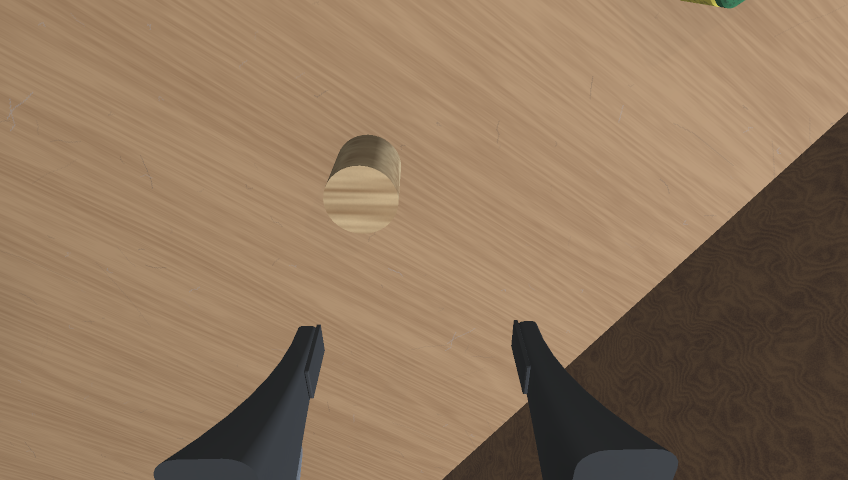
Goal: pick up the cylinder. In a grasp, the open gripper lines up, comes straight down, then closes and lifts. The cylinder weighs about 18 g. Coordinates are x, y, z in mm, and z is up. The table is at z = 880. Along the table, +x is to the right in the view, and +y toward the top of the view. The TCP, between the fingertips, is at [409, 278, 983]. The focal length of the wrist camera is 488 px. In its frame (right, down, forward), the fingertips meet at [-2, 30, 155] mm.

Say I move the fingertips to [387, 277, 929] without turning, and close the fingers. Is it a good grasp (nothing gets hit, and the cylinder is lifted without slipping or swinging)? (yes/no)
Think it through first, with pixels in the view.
Open fingertips: [291, 250] and [437, 247]
Their height above the table: 49 mm
Way in: clear.
Between the pads: nothing. They close 9 mm short of it.
Answer: no

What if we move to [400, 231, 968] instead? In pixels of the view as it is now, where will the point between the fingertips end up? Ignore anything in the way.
[393, 402]
